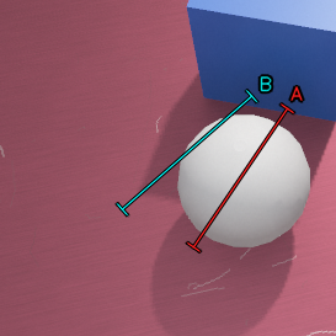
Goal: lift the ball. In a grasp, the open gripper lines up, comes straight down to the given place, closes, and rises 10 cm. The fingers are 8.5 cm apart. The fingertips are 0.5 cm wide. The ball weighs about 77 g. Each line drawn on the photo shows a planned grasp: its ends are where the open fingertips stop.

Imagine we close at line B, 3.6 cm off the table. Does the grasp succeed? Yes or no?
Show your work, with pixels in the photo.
Open fingertips: (122, 209) and (251, 96)
Way in: clear.
The fingers overlap it by 1.1 cm from their tips.
They meet a corner or a slope.
That's too steep for friction to hold.
Answer: No
